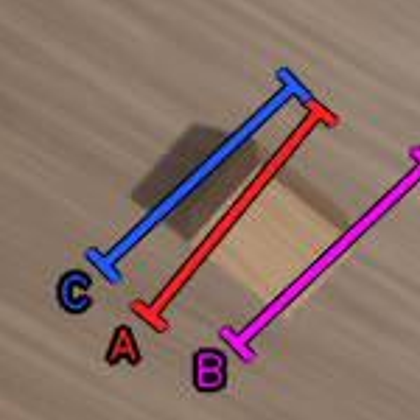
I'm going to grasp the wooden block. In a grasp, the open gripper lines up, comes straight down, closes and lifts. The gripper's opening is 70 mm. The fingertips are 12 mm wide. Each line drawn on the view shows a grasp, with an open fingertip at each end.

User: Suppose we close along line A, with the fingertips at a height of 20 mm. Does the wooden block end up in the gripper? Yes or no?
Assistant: Yes
